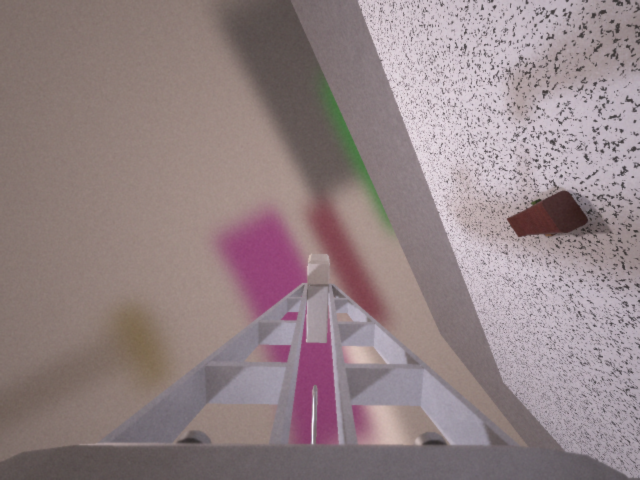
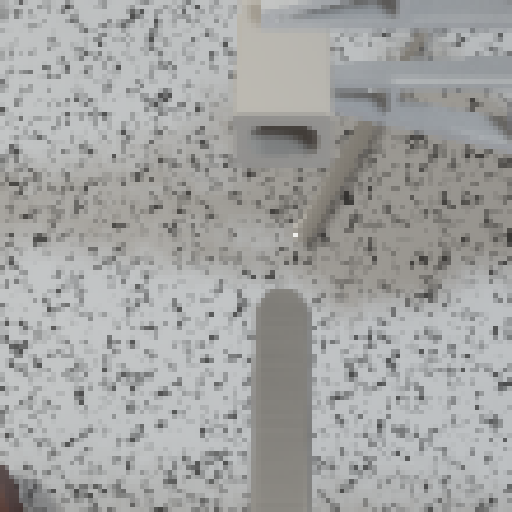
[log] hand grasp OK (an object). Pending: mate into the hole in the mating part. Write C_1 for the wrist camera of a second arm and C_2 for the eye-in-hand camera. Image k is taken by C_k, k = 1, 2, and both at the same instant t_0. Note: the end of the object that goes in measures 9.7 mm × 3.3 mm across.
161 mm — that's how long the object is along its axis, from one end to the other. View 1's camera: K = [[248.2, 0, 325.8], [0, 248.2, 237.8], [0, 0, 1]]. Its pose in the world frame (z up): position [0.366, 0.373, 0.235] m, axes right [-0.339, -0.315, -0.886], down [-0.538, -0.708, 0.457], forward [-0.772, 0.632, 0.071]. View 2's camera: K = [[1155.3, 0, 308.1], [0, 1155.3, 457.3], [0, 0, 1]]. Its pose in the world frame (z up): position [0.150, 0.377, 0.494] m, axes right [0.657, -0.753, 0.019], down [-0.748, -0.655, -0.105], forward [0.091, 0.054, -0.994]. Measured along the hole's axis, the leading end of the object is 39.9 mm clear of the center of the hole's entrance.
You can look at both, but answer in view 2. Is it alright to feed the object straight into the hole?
Yes. It's lined up and straight, so slide it straight in.
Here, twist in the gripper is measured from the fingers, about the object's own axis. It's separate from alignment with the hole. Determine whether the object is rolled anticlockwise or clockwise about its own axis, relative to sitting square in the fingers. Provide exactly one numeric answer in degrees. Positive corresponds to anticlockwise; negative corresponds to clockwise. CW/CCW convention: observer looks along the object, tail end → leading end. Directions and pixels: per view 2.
0
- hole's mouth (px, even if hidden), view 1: (316, 333)
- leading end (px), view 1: (315, 388)
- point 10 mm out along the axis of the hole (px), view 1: (316, 347)
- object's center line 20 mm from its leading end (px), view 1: (314, 413)
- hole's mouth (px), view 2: (283, 141)
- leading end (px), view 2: (282, 293)
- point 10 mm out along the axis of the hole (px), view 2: (283, 176)
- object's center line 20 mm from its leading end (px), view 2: (281, 383)
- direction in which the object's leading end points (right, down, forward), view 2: [-0.01, -0.81, 0.58]
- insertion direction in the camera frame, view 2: [-0.01, -0.81, 0.58]
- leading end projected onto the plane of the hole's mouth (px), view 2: (283, 141)
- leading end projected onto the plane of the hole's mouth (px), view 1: (316, 333)
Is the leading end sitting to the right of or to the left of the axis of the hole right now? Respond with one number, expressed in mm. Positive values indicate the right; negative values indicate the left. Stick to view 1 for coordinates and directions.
0.0
